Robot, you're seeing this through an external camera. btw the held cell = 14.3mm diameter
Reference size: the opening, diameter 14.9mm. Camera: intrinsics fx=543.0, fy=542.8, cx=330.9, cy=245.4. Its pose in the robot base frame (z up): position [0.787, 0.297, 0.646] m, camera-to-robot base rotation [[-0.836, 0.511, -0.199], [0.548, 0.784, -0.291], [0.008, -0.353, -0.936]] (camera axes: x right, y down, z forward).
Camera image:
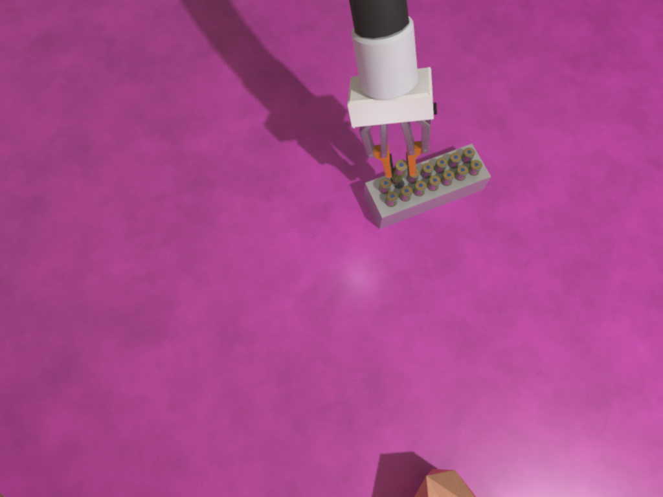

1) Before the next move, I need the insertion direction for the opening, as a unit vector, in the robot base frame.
[0.00, 0.00, -1.00]
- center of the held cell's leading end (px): (396, 179)
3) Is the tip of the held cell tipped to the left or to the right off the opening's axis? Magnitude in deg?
2 degrees left
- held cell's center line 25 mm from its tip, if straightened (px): (398, 169)
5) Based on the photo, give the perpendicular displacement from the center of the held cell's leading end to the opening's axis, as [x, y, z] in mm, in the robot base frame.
[-3.5, 2.7, 0.0]
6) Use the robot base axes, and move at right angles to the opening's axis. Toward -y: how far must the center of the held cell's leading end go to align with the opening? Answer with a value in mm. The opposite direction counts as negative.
-2.7
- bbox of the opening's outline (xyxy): [392, 178, 404, 188]
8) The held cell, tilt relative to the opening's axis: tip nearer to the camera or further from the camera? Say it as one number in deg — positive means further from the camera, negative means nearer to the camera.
9
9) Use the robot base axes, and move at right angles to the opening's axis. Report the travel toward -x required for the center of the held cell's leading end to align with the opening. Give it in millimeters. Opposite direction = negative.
3.5
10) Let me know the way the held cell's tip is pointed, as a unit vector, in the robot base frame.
[-0.09, -0.13, -0.99]
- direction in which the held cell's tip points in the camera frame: [0.00, 0.20, 0.98]
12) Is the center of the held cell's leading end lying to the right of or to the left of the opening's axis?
left
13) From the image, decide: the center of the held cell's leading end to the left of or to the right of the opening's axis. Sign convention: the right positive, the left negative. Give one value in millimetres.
-4.3
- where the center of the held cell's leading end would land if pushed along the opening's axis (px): (395, 183)
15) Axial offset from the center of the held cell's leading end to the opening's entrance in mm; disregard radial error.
Hard to tell from this far: about 0 to 42 mm. A closer look would settle it.
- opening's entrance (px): (398, 183)
